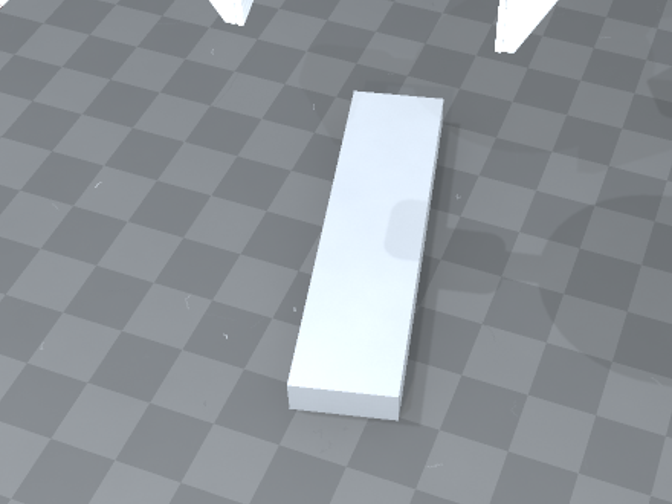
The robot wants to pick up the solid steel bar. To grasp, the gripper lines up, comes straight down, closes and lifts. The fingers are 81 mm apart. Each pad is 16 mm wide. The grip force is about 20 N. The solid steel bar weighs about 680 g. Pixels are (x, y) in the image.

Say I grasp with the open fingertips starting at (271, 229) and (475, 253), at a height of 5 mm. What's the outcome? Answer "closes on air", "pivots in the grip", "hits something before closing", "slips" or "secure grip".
secure grip
